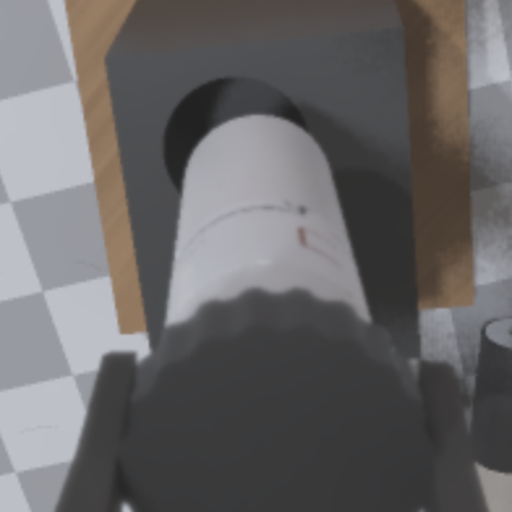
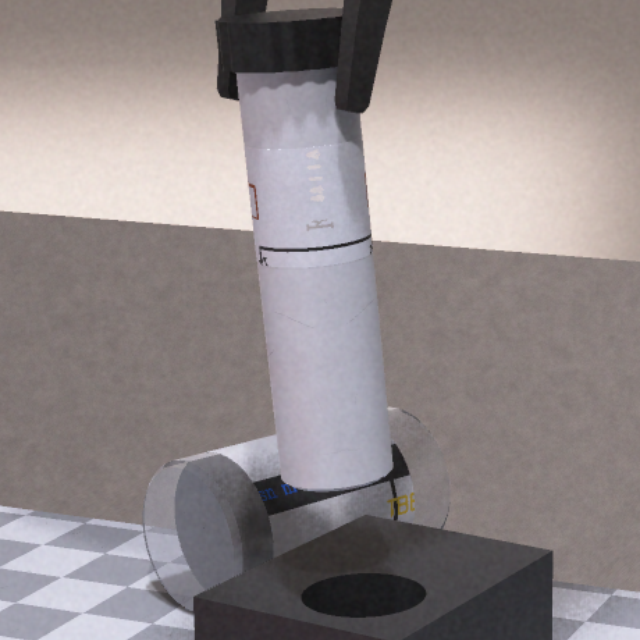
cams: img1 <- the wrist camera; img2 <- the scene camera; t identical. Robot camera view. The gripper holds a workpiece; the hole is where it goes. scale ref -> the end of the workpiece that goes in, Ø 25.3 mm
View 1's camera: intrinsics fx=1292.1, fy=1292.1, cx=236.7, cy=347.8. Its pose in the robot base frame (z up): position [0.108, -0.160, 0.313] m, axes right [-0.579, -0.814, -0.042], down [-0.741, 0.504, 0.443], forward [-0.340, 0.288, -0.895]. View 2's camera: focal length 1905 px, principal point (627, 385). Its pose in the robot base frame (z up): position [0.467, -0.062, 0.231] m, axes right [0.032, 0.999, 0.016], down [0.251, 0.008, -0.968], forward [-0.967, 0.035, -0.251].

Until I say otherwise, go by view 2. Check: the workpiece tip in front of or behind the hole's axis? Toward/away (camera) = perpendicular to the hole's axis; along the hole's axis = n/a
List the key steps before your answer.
View 2: tip at (337, 475), hole at (363, 594)
View 1: tip at (257, 186), hole at (236, 150)
Let g be the gap along the axis, d the offset away from view 2's camera, and s the offset to the right in view 2
s ≈ -5.4 mm
In view 2 it looks 27.2 mm out along the axis: 0.94 g + 0.35 d = 27.2
In view 1 it looks 4.5 mm across the axis (right is positive): 0.76 d - 0.65 s = 4.5
Solving: g = 28.5 mm, d = 1.3 mm
Answer: Behind
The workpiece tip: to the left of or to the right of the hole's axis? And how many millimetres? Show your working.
Tip at (337, 475), hole at (363, 594)
Gap along the axis ≈ 28.6 mm
Pushed straight in, it lands at (340, 593)
Its miss has a component of 23.5 px to the left
Scale that way ≈ 4.38 px/mm
Offset = 23.5 / 4.38 = 5.4 mm
Answer: Left, 5.4 mm
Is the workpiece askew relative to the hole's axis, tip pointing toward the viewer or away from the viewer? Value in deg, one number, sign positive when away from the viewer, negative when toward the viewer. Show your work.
If it were straight, the workpiece would be seen about 73° from end-on
It's seen about 72° from end-on
Its tail end leans 73 - 72 = 1° toward the viewer, so its tip points away from the viewer
Answer: 1
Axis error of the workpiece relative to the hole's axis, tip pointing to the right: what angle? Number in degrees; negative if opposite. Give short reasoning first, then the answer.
Tip at (337, 475)
50 mm back along its center line: (315, 259)
If it were straight, that would be at (332, 258)
The difference has a component of 17.1 px to the left
At about 4.6 px/mm, that's 17.1 / 4.6 = 3.7 mm
Its tail end leans asin(3.7 / 50) = 4° that way, so its tip points to the right
Answer: 4
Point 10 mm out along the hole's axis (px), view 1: (234, 166)
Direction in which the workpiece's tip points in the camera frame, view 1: [0.00, -0.39, 0.92]
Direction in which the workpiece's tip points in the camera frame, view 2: [0.06, 0.96, 0.27]
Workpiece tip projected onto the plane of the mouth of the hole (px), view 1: (261, 137)
